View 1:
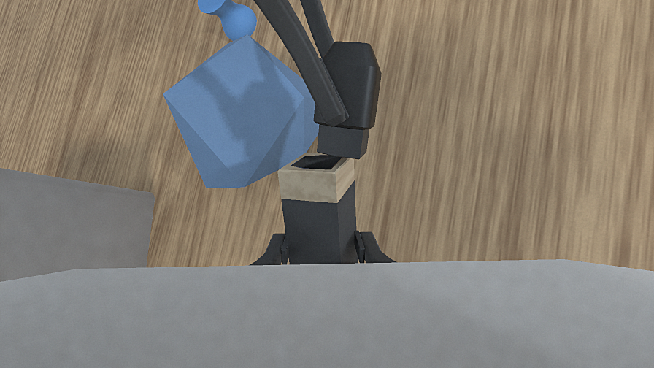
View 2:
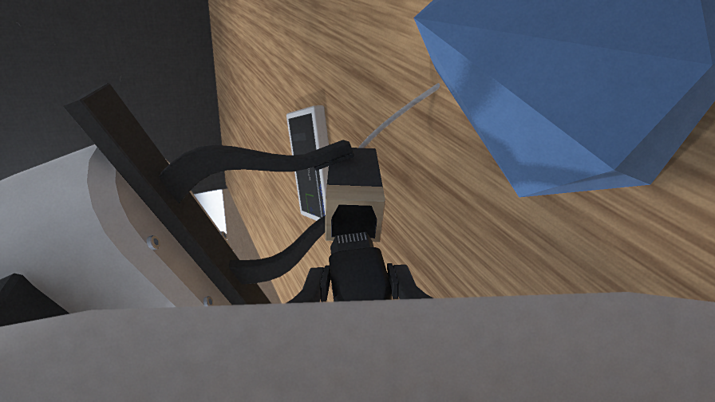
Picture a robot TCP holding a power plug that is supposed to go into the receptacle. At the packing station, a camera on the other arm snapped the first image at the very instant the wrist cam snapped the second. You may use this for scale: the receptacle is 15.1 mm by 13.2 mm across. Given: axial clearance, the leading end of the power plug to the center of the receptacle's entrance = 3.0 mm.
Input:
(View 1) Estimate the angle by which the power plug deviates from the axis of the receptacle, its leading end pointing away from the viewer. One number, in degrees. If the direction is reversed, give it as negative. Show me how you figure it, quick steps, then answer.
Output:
If it were straight, the power plug would be seen about 76° from end-on
It's seen about 81° from end-on
Its tail end leans 81 - 76 = 5° away from the viewer, so its leading end points toward the viewer
Final answer: -5
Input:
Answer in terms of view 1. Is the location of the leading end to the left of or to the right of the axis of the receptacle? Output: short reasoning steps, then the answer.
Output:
Leading end at (341, 153), receptacle at (317, 161)
Gap along the axis ≈ 3.0 mm
Pushed straight in, it lands at (342, 162)
Its miss has a component of 24.5 px to the right
Scale that way ≈ 3.24 px/mm
Offset = 24.5 / 3.24 = 7.6 mm
Final answer: Right
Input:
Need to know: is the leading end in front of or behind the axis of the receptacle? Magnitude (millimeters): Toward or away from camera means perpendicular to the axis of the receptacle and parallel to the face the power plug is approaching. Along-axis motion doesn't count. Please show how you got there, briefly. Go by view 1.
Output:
View 1: leading end at (341, 153), receptacle at (317, 161)
View 2: leading end at (351, 245), receptacle at (354, 221)
Let g be the gap along the axis, d the offset away from view 1's camera, and s the offset to the right in view 1
s ≈ 7.6 mm
In view 1 it looks 1.9 mm out along the axis: 0.96 g + 0.27 d - 0.01 s = 1.9
In view 2 it looks -1.2 mm across the axis (right is positive): 0.97 d + 0.26 s = -1.2
Solving: g = 3.0 mm, d = -3.3 mm
Final answer: 3.3 mm in front
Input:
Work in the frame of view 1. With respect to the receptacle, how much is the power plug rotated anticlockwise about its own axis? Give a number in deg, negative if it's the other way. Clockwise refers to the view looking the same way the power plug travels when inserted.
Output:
5
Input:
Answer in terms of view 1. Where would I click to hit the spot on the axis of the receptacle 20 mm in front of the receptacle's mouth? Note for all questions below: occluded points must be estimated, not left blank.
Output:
(312, 95)
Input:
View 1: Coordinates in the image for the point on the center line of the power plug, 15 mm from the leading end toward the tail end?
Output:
(347, 101)
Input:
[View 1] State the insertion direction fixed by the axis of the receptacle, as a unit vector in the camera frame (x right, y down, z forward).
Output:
[0.07, 0.94, 0.34]
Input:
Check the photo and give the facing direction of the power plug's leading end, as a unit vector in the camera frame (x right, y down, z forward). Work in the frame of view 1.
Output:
[-0.10, 0.96, 0.25]
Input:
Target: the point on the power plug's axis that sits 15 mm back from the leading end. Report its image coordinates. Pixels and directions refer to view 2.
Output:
(358, 280)
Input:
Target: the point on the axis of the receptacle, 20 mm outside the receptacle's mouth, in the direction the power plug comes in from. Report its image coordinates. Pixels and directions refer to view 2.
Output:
(355, 262)
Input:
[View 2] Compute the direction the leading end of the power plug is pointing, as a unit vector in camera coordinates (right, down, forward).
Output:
[-0.16, -0.64, 0.75]
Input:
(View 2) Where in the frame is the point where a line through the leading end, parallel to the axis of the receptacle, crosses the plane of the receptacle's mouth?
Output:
(351, 240)
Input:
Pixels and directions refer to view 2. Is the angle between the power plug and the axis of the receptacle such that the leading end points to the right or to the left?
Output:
Left
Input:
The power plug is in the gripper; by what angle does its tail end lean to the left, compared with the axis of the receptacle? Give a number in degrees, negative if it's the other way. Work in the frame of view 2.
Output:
-8
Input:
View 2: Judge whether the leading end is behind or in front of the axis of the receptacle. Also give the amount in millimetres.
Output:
8.2 mm behind
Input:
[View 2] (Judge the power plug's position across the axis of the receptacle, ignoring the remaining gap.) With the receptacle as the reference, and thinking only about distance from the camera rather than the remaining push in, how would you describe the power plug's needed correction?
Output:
Closer to the camera
